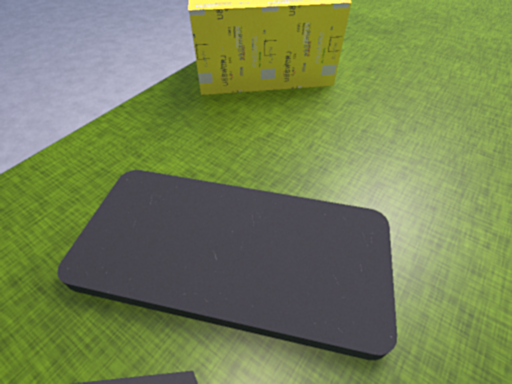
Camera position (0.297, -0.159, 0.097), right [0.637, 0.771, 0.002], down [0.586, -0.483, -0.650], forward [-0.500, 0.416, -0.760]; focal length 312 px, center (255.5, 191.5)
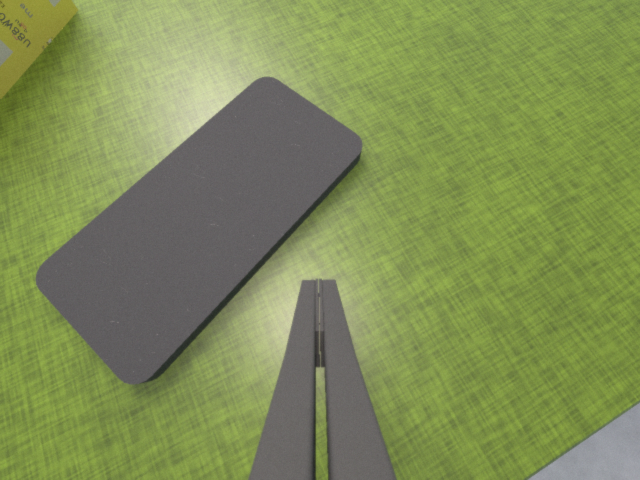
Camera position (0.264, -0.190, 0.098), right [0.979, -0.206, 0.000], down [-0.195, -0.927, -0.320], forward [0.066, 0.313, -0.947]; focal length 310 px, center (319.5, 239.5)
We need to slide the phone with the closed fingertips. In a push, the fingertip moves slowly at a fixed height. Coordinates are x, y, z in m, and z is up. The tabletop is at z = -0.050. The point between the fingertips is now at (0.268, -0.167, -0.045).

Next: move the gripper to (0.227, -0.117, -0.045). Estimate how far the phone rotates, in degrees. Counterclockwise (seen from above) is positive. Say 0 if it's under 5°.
0

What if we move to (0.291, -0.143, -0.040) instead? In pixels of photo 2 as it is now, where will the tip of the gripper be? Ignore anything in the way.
(354, 231)

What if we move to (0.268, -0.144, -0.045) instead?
(309, 245)
